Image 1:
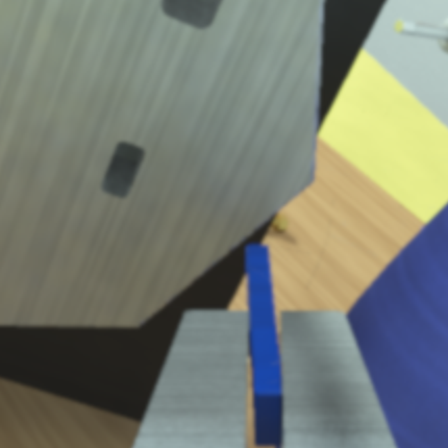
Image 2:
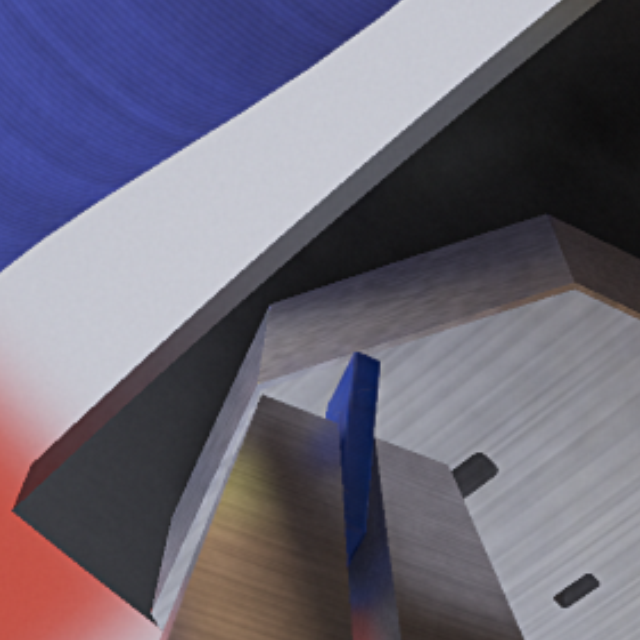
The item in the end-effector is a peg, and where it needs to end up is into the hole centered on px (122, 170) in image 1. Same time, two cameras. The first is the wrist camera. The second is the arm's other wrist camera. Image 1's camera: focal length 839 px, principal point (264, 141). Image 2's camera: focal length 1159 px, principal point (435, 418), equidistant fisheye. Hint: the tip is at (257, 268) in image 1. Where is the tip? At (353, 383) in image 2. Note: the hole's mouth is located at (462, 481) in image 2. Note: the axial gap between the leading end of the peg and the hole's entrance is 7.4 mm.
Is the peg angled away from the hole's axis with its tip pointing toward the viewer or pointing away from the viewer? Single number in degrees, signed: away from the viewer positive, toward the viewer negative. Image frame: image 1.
3
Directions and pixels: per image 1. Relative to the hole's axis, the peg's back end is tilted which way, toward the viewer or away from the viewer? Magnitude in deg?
3° toward
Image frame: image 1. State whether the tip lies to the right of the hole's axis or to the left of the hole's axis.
right
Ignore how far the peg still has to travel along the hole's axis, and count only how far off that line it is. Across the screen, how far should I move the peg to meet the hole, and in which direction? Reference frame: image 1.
18.8 mm to the left
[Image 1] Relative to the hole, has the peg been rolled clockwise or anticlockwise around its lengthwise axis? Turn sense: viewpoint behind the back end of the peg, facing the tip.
anticlockwise
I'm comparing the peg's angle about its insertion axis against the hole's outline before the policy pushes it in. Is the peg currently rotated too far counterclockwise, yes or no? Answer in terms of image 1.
Yes.
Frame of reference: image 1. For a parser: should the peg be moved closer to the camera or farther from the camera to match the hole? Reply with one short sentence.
It should be moved closer to the camera.
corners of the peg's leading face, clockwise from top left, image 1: (246, 244), (268, 243), (268, 291), (246, 291)
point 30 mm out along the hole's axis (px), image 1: (75, 317)
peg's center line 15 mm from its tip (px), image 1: (263, 342)
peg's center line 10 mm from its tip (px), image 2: (346, 439)
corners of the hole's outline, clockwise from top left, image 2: (422, 492), (479, 449), (502, 471), (445, 512)
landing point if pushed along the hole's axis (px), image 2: (354, 348)
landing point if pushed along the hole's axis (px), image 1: (257, 236)
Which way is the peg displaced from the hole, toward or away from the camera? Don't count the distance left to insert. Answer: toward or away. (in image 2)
toward
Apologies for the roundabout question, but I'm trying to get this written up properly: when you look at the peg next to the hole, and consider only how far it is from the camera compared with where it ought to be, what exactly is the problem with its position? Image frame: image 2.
It's too close to the camera
